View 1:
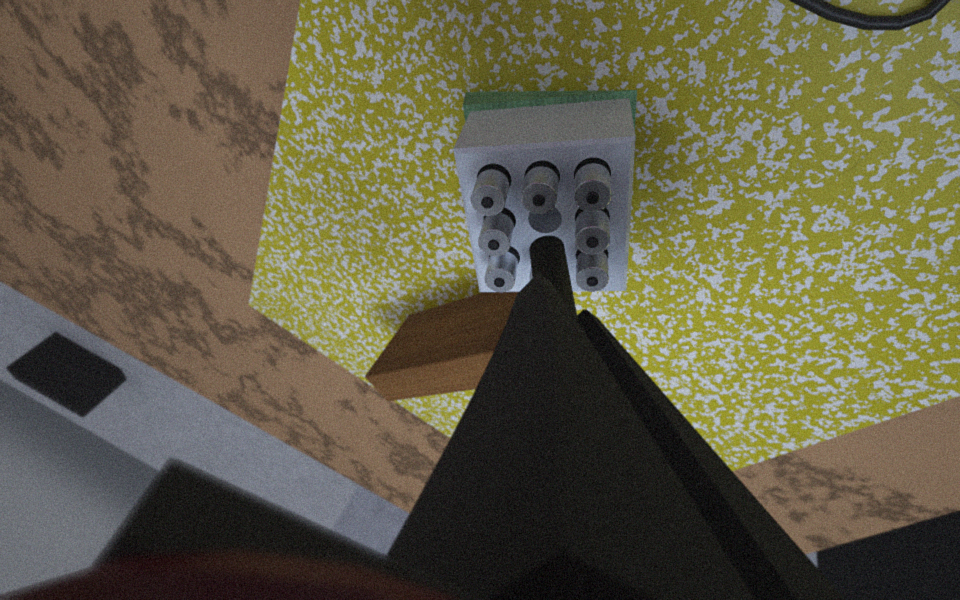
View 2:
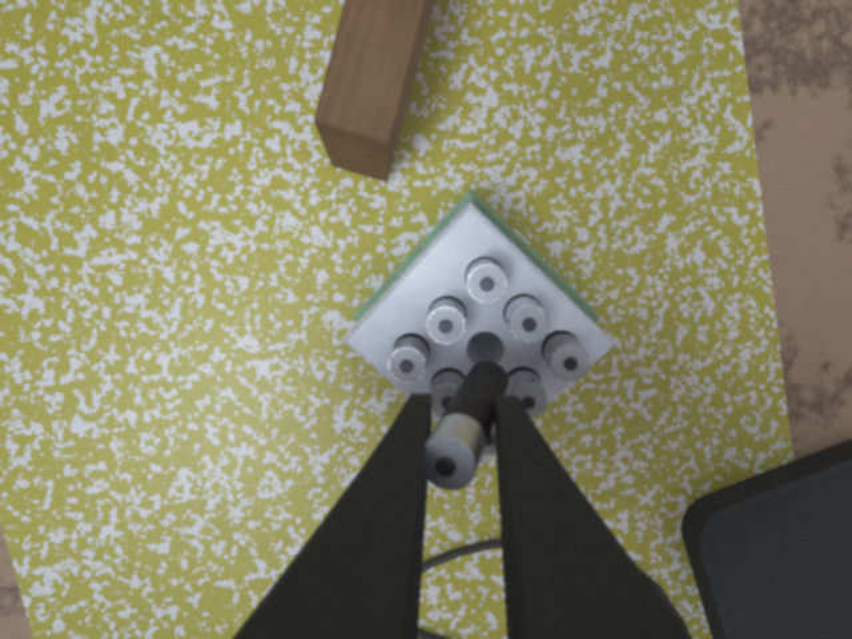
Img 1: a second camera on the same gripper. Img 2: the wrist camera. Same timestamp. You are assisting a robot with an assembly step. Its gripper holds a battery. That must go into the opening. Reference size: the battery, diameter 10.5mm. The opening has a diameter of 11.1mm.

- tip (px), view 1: [546, 247]
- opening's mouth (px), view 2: [485, 349]
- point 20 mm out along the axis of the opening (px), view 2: [488, 372]
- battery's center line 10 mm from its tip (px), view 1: [550, 271]
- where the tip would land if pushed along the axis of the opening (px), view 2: [485, 357]

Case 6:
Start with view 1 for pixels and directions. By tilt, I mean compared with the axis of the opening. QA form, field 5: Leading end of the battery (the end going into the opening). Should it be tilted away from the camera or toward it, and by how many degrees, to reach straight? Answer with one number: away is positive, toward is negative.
7°

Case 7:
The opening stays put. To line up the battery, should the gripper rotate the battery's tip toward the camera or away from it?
Rotate the tip 7° away from the camera.
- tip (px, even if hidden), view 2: [488, 379]

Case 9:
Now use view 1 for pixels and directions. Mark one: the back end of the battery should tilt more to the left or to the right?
left

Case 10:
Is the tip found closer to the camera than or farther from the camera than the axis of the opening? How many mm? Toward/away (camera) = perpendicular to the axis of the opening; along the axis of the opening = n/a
closer, 1.9 mm

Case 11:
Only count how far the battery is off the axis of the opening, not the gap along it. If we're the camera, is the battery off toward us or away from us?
toward us
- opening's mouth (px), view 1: [544, 219]
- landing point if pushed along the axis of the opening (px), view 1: [550, 214]
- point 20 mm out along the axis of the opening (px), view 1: [540, 254]
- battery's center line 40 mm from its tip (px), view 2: [451, 454]
